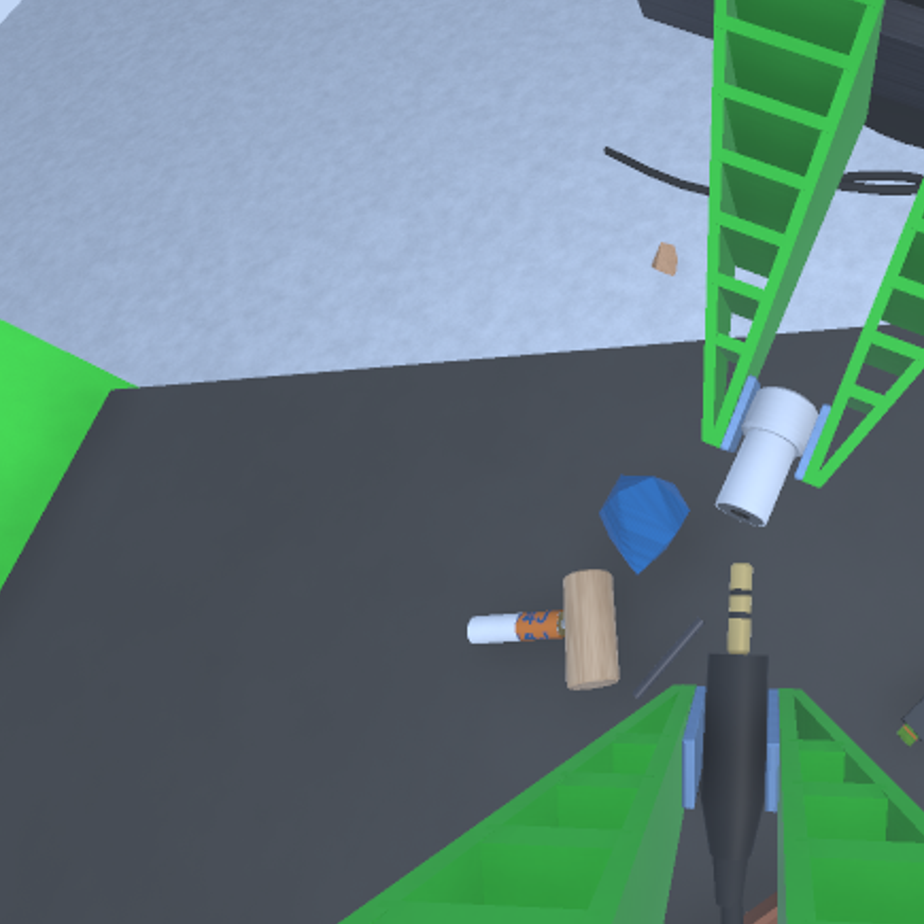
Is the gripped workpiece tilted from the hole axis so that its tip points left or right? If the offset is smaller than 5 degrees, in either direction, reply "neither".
left

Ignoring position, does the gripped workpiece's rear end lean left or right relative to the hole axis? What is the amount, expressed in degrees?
21 degrees right

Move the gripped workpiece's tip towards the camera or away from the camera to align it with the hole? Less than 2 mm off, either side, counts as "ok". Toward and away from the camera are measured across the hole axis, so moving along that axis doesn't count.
away

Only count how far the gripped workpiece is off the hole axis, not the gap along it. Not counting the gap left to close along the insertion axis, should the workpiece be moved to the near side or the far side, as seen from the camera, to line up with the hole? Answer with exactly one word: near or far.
far

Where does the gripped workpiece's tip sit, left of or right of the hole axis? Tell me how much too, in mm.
3.5 mm right

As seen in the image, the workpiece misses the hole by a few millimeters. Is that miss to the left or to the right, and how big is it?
To the right, 3.5 mm

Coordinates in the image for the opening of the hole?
x=740, y=514

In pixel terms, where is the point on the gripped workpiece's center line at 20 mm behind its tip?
x=736, y=696

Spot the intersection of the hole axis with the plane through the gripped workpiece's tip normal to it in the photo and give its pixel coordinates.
x=719, y=562

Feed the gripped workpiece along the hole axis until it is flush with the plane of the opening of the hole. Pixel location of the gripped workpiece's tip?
x=764, y=510
